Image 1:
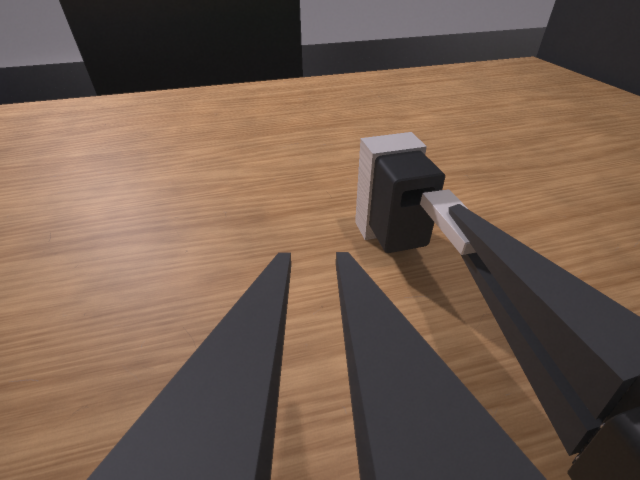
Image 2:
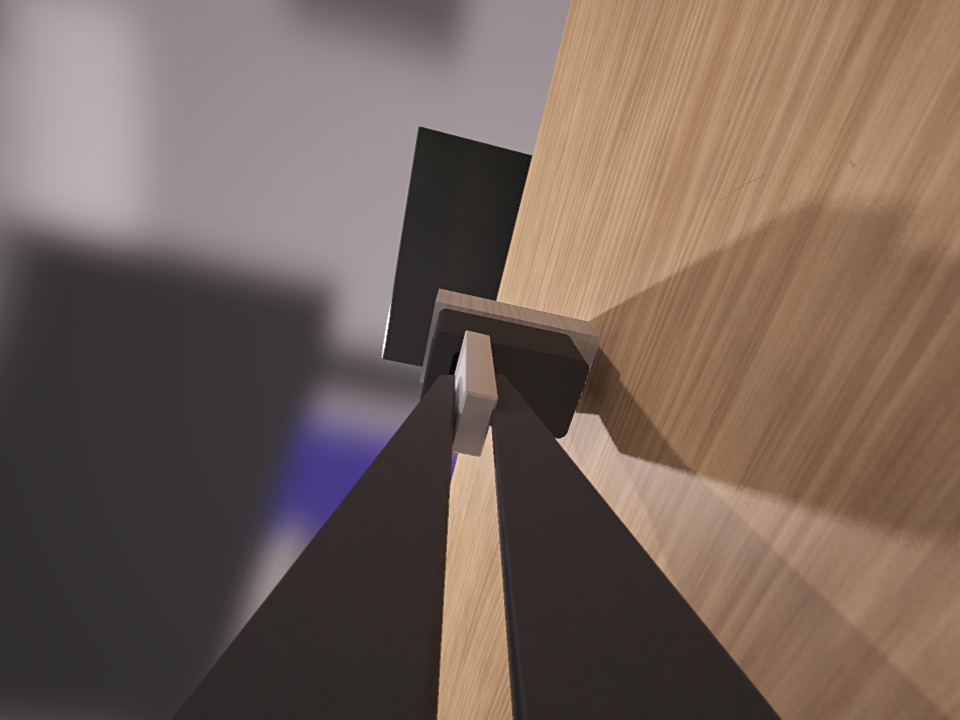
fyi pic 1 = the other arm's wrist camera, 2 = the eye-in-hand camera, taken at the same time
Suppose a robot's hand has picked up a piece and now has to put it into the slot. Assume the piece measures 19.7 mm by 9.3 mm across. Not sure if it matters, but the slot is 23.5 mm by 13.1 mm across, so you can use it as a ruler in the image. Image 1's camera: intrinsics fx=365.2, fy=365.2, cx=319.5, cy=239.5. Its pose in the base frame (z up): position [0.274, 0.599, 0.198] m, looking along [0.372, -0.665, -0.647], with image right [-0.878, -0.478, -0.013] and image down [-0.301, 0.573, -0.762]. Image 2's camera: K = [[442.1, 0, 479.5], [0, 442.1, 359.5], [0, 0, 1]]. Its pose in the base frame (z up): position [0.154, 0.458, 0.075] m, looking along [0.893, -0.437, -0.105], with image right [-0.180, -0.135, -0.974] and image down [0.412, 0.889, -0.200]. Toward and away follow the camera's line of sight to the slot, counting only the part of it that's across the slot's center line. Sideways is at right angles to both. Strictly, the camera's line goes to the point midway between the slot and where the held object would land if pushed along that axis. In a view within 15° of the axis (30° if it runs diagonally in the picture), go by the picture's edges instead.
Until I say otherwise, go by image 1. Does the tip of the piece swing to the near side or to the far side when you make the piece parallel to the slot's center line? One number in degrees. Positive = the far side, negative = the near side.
0
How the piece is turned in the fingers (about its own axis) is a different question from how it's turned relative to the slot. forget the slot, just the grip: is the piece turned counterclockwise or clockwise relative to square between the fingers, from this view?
clockwise
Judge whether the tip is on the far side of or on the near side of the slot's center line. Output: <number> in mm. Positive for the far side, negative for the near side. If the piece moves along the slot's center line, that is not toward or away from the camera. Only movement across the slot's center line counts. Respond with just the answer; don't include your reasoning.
8.0
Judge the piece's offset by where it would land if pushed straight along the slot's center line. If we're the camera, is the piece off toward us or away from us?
away from us
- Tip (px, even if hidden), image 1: [434, 196]
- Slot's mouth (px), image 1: [417, 197]
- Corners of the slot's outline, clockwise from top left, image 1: [402, 191], [435, 186], [431, 202], [399, 208]
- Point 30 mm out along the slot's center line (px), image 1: [439, 223]
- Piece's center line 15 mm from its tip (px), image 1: [445, 209]
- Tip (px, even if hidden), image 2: [471, 356]
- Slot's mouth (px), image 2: [463, 381]
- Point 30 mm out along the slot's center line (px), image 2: [462, 418]
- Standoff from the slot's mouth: 1.2 mm
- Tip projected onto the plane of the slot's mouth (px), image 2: [471, 354]
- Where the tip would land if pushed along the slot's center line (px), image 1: [433, 195]
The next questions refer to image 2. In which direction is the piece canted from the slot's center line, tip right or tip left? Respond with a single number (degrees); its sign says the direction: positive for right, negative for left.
0
